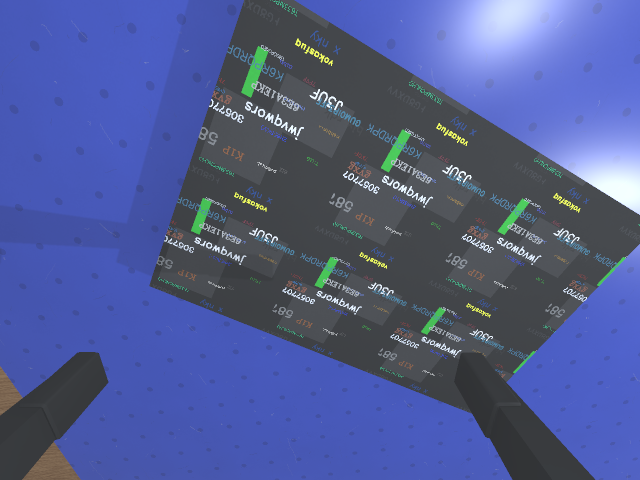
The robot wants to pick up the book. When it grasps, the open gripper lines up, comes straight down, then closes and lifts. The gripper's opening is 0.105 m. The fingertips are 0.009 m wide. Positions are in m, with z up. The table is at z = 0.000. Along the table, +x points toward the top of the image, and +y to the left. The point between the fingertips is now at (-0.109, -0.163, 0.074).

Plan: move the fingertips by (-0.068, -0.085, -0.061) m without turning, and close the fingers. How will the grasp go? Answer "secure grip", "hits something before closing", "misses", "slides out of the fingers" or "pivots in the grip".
slides out of the fingers
